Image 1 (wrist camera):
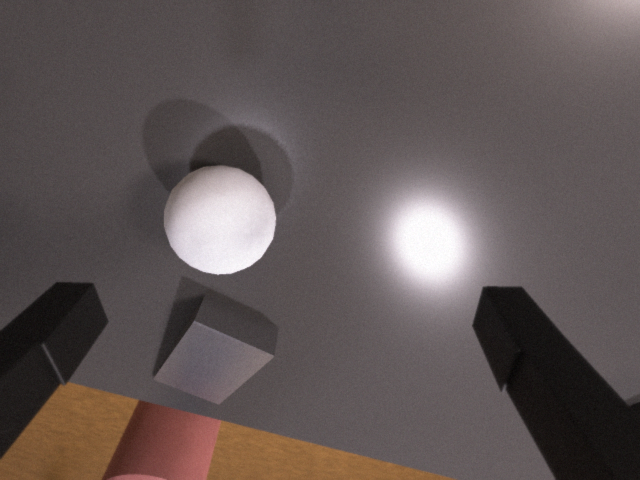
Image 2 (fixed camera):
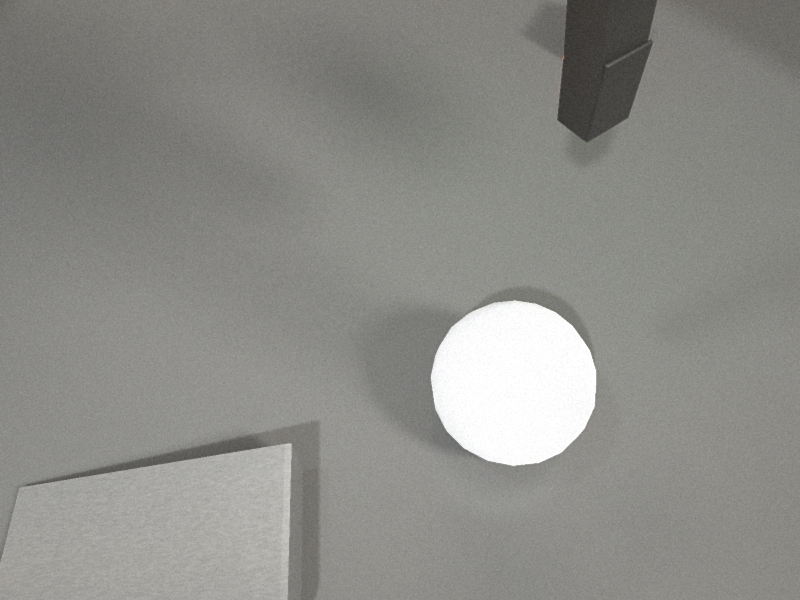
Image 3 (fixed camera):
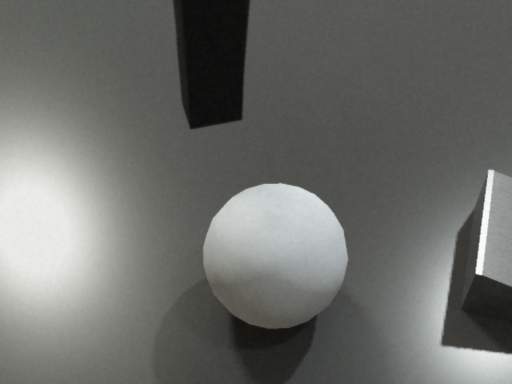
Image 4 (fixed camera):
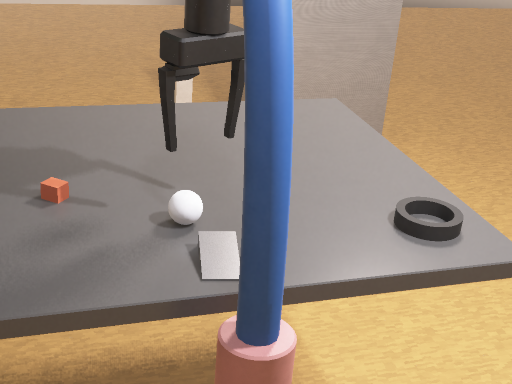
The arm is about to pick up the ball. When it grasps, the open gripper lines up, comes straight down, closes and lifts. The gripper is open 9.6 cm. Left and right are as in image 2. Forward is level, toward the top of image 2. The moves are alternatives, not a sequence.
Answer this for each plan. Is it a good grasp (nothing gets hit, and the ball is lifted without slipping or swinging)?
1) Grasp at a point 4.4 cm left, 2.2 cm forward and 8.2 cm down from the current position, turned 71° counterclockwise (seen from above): Yes
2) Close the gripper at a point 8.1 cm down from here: No
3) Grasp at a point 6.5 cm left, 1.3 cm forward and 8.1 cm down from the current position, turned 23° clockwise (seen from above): No
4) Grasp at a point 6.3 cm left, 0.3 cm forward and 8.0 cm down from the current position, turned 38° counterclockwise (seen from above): No
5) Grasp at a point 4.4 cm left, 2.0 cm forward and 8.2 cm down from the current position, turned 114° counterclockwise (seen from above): Yes
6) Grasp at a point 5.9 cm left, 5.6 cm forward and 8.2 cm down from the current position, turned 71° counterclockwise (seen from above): No
